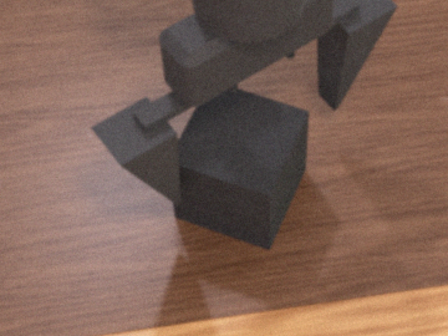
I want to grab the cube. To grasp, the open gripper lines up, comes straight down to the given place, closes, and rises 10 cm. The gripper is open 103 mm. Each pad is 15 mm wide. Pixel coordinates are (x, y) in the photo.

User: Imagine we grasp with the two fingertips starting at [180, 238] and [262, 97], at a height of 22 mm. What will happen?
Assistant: It's held firmly, and lifts cleanly.
